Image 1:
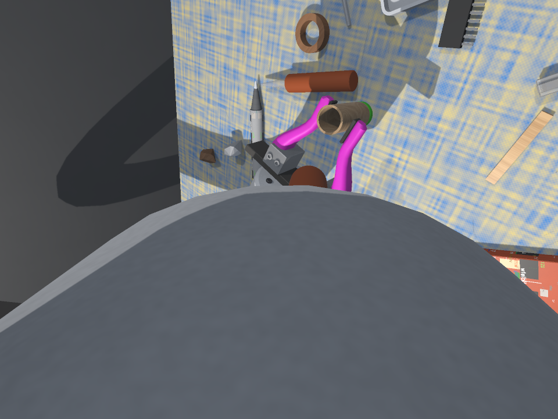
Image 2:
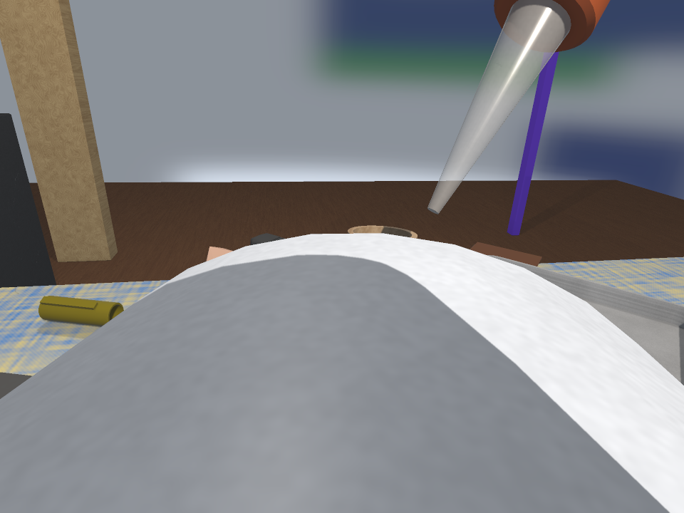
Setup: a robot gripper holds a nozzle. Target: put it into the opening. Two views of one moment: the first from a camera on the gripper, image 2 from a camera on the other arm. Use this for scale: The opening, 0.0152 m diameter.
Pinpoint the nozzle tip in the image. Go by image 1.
(309, 166)
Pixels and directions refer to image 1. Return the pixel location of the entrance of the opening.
(329, 120)
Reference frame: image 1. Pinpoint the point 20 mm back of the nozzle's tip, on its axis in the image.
(309, 173)
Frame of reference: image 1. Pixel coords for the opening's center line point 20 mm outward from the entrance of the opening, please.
(312, 123)
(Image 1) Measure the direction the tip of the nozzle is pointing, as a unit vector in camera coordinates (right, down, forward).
[0.10, -0.32, 0.94]
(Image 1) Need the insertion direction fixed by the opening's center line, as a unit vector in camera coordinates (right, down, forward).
[0.59, -0.28, 0.76]
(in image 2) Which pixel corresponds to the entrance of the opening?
(382, 232)
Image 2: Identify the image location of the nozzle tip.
(432, 210)
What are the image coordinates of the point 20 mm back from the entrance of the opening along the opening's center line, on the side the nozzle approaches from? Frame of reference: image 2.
(388, 153)
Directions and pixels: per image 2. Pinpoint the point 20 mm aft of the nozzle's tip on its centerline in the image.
(485, 117)
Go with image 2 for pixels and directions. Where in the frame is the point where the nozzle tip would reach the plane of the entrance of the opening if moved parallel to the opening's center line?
(426, 265)
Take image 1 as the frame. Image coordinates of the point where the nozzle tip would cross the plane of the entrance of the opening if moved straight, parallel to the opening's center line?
(318, 163)
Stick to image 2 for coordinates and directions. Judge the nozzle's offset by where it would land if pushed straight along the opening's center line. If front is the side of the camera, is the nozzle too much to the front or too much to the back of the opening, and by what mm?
Too much to the front, 27 mm.
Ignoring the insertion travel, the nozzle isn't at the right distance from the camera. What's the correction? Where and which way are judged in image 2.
Move it farther from the camera.
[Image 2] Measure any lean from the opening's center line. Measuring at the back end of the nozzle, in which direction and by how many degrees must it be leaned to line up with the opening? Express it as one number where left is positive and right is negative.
+24°
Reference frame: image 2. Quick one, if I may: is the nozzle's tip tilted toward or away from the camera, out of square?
Toward
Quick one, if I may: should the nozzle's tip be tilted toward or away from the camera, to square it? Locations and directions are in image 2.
Away
